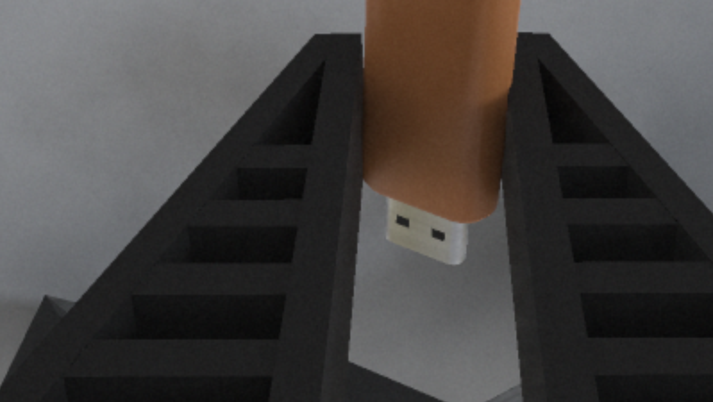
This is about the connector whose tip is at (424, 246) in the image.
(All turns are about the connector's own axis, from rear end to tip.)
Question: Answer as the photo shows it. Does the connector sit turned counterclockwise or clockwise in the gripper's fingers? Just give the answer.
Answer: clockwise
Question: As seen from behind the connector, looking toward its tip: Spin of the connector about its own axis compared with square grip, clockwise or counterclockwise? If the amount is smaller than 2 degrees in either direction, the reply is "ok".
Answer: clockwise
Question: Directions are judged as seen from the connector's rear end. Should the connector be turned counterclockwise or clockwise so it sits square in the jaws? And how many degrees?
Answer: 26.1 degrees counterclockwise
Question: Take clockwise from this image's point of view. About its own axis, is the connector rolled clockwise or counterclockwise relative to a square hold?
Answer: clockwise
